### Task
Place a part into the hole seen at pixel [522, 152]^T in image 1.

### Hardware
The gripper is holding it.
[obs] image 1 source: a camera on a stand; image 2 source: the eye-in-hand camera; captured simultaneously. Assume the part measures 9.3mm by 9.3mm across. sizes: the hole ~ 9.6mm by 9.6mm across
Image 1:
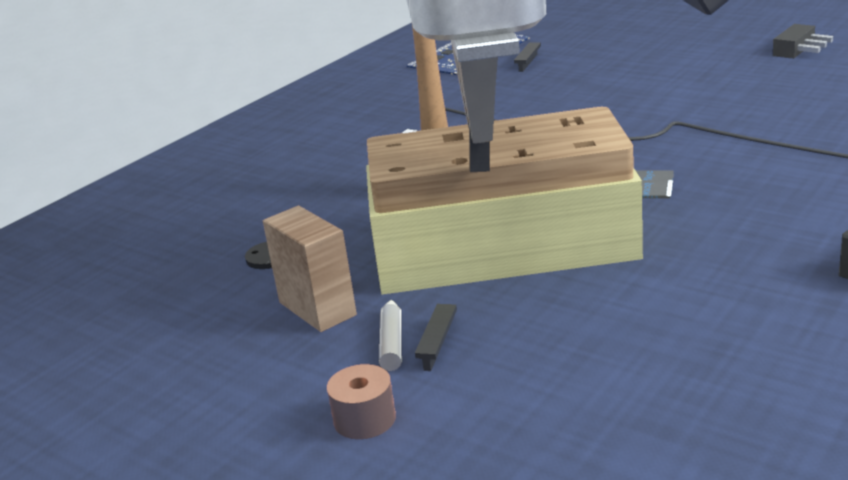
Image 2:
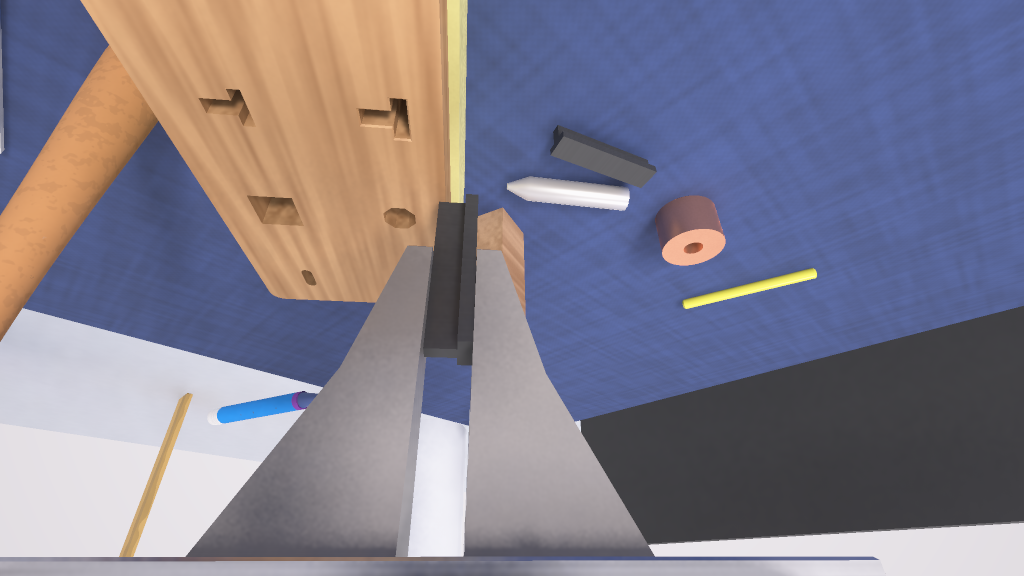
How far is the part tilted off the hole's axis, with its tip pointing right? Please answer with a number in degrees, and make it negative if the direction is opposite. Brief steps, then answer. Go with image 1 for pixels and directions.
Tip at x=478, y=168
10 mm back along its center line: x=478, y=148
If it were straight, that would be at x=476, y=148
The difference has a component of 1.9 px right
At about 2.17 px/mm, that's 1.9 / 2.17 = 0.9 mm
Its rear end leans asin(0.9 / 10) = 5° that way, so its tip points left
Answer: -5
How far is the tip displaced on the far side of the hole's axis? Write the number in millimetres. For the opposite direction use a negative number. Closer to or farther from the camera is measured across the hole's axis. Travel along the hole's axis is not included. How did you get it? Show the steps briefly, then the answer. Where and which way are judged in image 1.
Image 1: tip at x=478, y=168, hole at x=522, y=152
Image 2: tip at x=458, y=208, hole at x=383, y=119
Let g be the gap along the axis, d the offset away from image 1's camera, and s the offset to the right in image 1
s ≈ -21.1 mm
In image 1 it looks -5.5 mm out along the axis: 0.91 g + 0.4 d + 0.01 s = -5.5
In image 2 it looks 21.0 mm across the axis (right is positive): -0.98 d - 0.18 s = 21.0
Solving: g = 1.9 mm, d = -17.6 mm
Answer: -17.6
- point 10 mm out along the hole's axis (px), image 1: x=520, y=133
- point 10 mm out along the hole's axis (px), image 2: x=376, y=153
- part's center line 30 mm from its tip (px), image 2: x=451, y=310
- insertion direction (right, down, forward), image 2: [-0.01, -0.85, 0.53]
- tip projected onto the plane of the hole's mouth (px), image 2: x=459, y=202
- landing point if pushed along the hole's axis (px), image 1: x=478, y=171
